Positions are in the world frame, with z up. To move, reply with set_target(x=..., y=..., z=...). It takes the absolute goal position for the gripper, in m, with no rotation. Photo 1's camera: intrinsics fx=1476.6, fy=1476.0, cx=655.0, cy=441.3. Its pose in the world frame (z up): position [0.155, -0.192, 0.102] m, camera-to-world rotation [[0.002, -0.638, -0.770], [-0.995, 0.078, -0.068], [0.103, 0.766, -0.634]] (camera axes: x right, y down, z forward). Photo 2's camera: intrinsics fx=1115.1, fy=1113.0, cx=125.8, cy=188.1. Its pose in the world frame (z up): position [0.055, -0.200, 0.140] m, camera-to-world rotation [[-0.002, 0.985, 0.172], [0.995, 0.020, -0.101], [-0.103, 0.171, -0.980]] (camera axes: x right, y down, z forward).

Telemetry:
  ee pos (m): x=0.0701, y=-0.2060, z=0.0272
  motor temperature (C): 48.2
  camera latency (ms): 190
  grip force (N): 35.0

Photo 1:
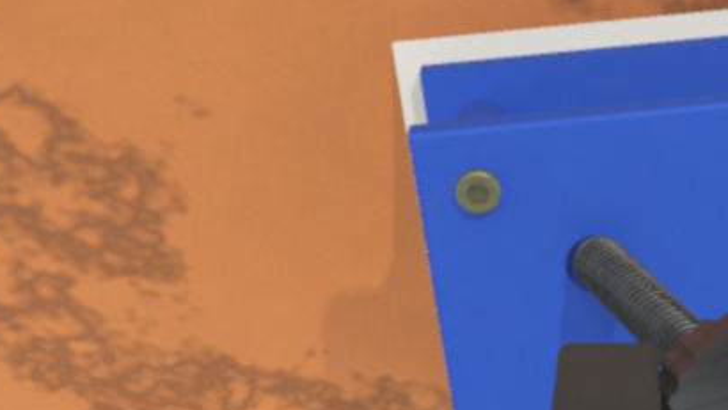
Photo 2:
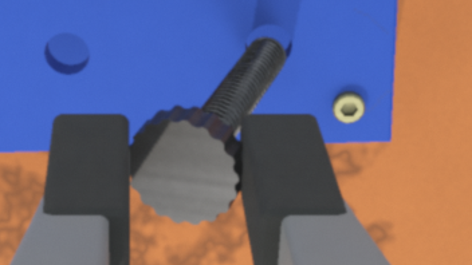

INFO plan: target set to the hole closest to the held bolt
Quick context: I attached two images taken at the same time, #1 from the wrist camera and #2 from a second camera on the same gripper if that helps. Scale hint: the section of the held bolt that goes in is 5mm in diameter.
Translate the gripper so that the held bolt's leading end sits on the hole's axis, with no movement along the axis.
set_target(x=0.0694, y=-0.2059, z=0.0275)

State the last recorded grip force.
35.0 N
